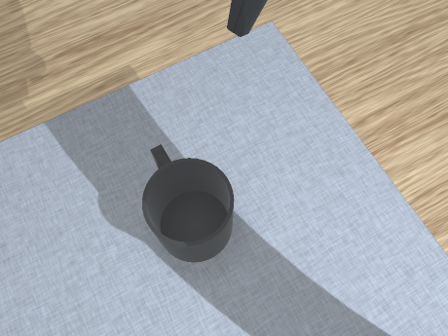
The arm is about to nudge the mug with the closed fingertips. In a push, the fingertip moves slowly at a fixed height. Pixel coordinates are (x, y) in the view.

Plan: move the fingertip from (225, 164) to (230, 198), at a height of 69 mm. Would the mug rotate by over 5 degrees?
Yes.
